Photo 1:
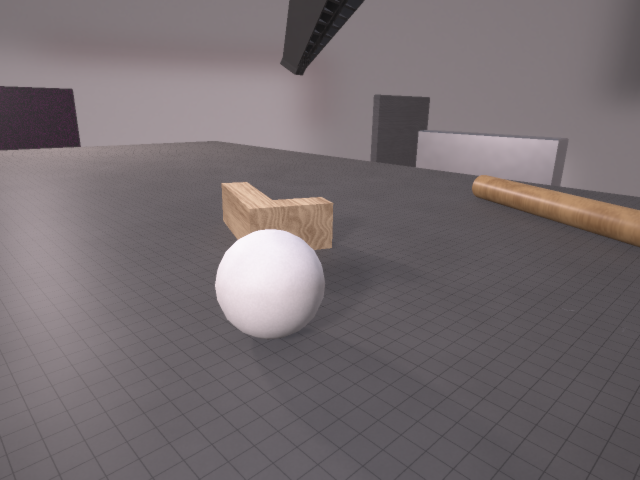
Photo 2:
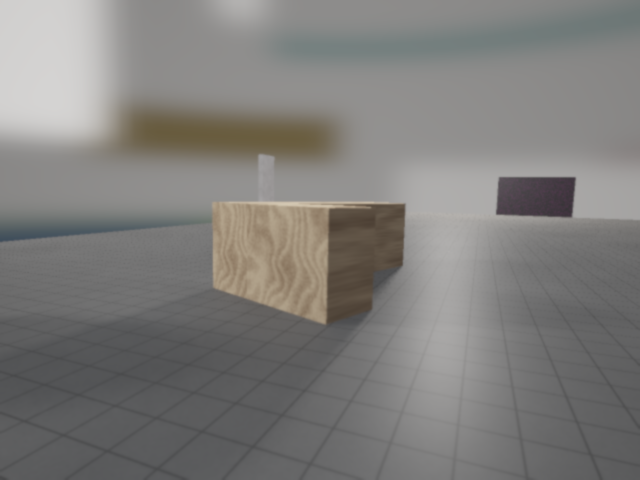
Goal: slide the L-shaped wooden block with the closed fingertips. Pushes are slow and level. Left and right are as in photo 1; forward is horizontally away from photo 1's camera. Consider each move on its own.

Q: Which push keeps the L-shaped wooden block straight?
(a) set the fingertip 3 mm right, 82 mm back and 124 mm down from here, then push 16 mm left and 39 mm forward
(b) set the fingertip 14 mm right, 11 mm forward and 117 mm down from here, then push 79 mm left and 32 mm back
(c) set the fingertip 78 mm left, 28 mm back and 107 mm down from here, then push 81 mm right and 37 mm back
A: (a)

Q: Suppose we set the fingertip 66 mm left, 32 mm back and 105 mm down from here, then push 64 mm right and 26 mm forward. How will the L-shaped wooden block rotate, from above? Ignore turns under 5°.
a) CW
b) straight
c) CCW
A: a

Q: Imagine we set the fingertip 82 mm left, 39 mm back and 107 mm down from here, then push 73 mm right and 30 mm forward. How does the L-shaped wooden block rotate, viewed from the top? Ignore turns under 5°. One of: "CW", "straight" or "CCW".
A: CW
